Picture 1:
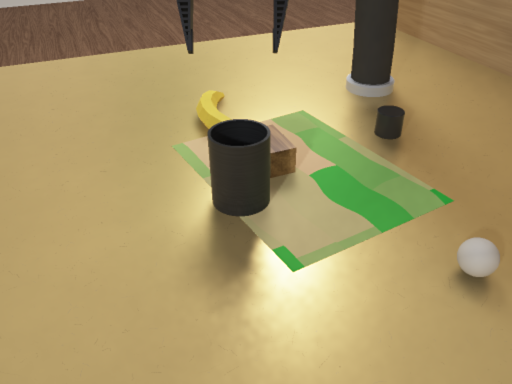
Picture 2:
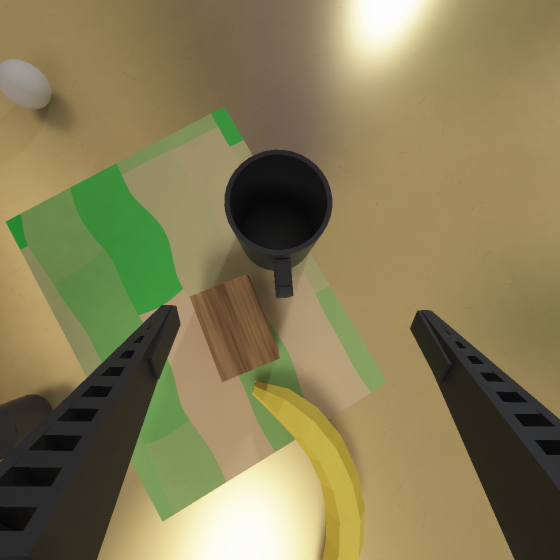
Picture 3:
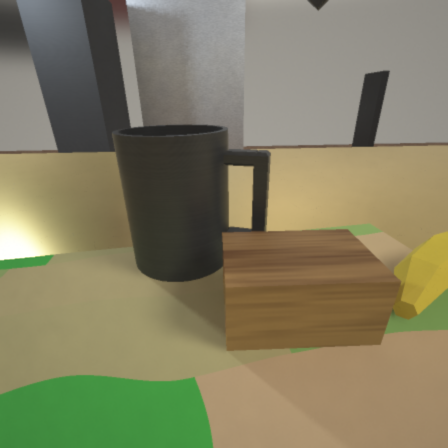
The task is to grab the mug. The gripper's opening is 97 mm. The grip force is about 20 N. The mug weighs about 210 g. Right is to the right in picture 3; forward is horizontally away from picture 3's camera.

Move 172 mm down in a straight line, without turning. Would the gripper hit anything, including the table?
Yes.
